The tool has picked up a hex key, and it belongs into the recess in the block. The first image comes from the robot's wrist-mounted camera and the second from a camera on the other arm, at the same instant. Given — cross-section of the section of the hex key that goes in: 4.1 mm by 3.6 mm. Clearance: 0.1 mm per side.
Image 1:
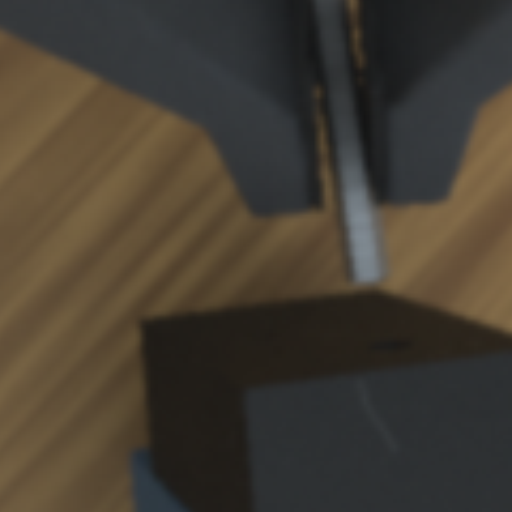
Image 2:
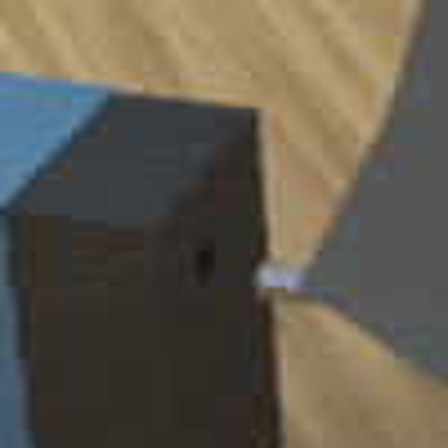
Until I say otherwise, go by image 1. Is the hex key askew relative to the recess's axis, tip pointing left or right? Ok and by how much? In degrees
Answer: Right, 3°
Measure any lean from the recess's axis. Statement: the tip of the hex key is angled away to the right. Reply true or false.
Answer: true
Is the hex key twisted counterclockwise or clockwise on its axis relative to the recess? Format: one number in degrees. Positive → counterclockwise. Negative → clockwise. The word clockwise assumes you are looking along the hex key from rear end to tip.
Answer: -19
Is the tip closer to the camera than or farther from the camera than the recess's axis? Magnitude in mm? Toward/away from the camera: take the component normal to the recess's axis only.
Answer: Farther, 2 mm
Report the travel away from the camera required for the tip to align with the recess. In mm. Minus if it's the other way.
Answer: -2
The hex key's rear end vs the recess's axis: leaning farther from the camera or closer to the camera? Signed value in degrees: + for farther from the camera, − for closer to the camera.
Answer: -1
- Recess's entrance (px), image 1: (390, 345)
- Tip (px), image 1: (368, 280)
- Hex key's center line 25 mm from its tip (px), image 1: (328, 12)
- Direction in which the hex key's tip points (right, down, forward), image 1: [0.15, 0.99, -0.01]
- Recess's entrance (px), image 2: (205, 261)
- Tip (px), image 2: (261, 281)
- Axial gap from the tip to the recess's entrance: 6 mm
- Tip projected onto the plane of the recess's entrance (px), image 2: (209, 273)
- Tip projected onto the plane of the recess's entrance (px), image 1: (373, 343)
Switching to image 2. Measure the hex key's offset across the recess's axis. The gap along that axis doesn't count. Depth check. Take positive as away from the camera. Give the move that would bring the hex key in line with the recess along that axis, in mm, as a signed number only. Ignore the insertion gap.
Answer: -2
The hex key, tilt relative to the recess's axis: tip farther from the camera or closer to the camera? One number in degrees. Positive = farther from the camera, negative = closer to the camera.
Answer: -3
